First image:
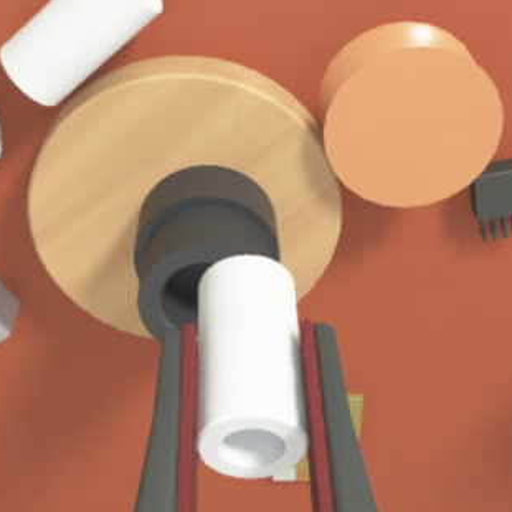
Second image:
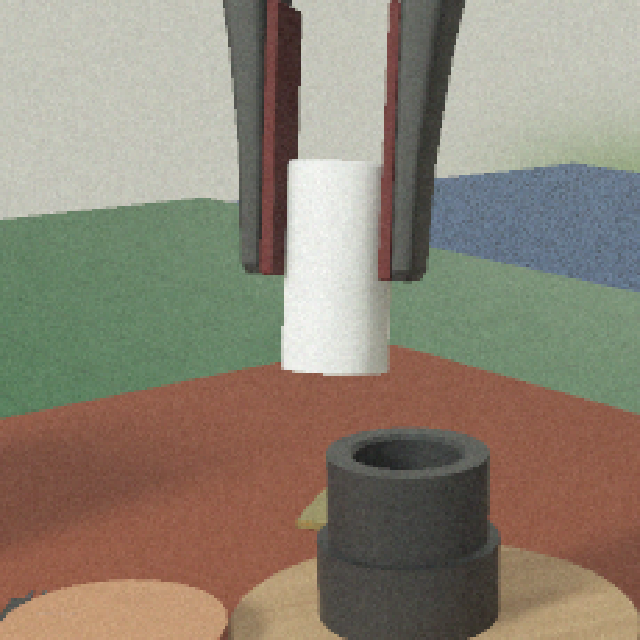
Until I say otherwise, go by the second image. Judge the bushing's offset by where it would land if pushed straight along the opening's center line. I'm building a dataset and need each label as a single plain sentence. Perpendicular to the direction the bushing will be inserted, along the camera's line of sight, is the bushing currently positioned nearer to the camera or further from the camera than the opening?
It is positioned nearer to the camera.
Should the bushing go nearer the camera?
No
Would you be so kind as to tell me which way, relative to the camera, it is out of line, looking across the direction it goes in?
Toward the camera
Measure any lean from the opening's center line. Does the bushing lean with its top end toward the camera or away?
away
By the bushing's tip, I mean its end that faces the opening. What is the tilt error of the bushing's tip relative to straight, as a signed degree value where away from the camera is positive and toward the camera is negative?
-10.1°
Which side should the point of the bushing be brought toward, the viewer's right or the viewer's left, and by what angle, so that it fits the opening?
The viewer's right, 3.0°
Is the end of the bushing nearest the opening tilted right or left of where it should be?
left
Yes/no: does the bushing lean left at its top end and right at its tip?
no
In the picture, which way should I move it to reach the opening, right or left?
right
